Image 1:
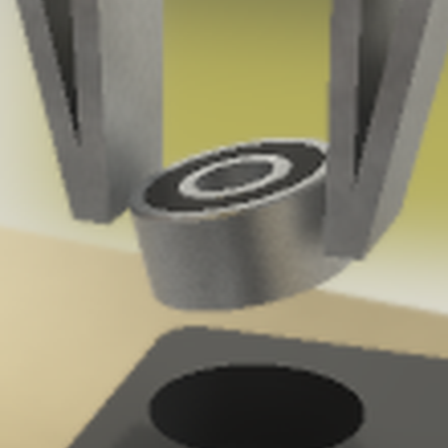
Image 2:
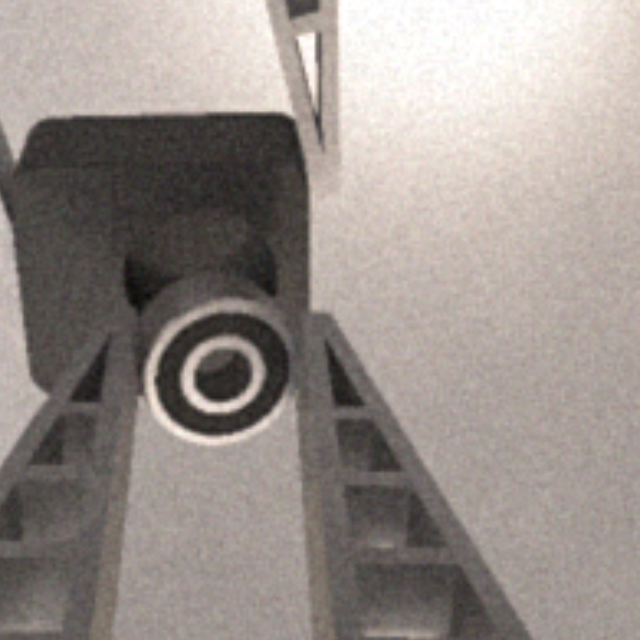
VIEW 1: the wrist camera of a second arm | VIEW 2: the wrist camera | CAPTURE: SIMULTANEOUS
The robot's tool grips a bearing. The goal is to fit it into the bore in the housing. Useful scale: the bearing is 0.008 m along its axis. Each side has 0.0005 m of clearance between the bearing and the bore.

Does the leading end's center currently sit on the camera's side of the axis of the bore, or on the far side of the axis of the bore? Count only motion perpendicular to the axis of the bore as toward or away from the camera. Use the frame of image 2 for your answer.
far side
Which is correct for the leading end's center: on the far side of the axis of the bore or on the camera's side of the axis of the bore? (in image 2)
far side
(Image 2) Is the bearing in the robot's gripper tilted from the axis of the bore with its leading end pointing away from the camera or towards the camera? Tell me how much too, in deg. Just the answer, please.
away, 4.1°
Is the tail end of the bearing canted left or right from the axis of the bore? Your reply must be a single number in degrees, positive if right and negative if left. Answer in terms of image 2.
12.9
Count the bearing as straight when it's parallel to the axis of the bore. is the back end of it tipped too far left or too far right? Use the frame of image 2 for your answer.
right
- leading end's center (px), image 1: (255, 266)
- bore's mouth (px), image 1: (257, 409)
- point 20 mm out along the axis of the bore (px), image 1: (260, 171)
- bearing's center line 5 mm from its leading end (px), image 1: (241, 206)
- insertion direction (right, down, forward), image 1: [-0.04, 0.83, 0.56]
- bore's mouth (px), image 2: (200, 280)
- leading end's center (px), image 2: (208, 345)
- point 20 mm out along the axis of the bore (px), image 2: (197, 366)
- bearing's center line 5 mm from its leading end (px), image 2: (217, 365)
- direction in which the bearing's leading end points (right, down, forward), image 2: [-0.23, -0.47, 0.85]
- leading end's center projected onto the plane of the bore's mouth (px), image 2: (209, 297)
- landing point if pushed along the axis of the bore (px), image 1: (253, 396)
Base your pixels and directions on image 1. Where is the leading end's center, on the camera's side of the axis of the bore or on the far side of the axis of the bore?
far side
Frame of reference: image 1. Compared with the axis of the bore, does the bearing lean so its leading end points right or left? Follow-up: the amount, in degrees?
right, 13.5°
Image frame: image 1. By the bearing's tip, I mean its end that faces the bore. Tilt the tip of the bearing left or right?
Left
